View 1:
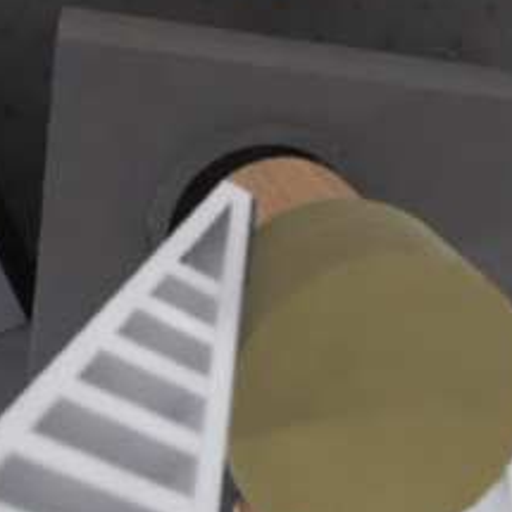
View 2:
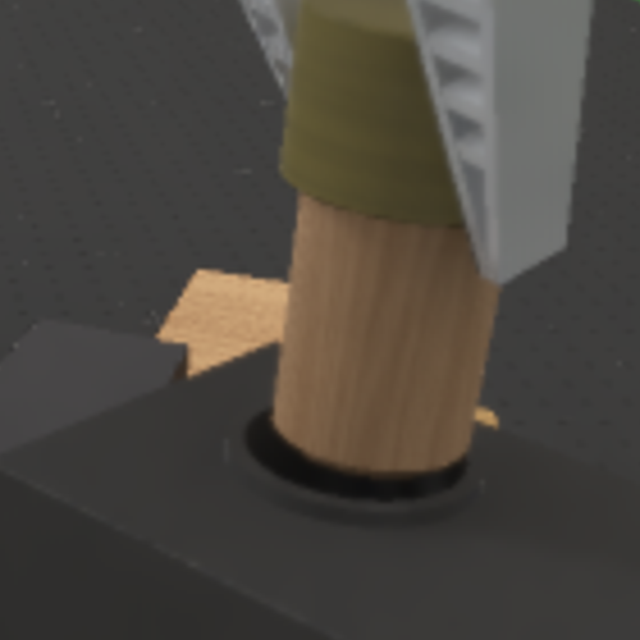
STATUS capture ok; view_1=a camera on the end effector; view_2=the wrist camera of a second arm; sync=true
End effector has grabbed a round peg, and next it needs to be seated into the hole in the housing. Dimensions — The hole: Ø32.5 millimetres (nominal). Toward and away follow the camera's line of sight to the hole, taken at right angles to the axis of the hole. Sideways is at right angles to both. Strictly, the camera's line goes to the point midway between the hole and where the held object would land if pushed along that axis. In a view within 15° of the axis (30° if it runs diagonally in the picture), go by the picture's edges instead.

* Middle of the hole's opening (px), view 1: x=267, y=241
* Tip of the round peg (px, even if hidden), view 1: x=278, y=239
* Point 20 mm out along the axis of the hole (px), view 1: x=292, y=283
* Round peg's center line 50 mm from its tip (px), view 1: x=362, y=372
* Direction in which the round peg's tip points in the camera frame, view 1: [-0.26, -0.30, 0.92]
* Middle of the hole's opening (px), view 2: x=355, y=447
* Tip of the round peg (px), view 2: x=369, y=438
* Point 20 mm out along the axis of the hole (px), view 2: x=375, y=317
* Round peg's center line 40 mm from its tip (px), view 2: x=413, y=163
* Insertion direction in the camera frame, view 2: [-0.10, 0.86, 0.50]
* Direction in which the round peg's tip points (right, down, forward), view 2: [-0.10, 0.86, 0.50]
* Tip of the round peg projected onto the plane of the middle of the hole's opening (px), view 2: x=367, y=449
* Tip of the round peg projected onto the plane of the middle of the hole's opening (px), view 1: x=276, y=236
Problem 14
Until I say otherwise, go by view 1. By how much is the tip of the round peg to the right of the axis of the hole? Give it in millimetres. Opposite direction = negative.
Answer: 1.7
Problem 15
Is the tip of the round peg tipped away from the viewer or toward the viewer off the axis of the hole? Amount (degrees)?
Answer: 0°
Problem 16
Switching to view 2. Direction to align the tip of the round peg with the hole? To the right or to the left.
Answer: Left
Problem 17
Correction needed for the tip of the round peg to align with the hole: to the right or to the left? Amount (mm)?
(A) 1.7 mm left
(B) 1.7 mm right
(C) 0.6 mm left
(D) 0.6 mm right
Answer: A
